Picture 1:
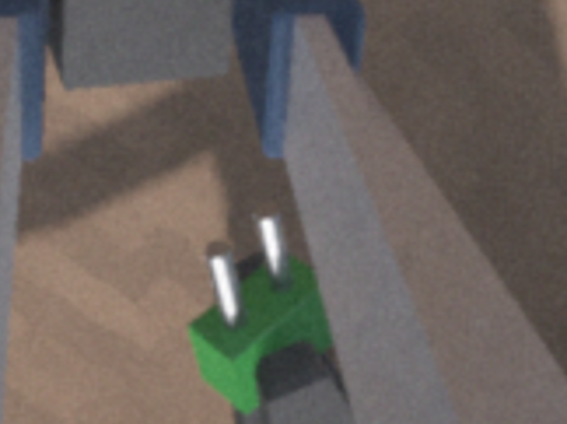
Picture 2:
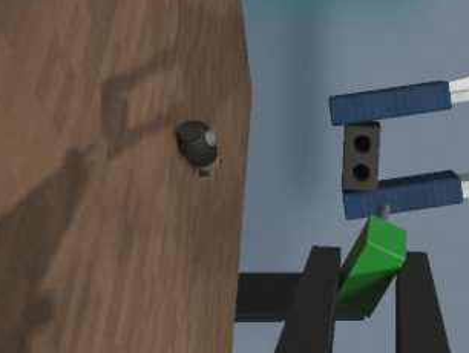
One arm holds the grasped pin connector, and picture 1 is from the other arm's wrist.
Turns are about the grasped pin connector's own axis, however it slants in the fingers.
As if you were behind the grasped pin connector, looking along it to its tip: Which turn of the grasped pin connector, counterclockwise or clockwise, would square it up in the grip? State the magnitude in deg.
23 degrees counterclockwise
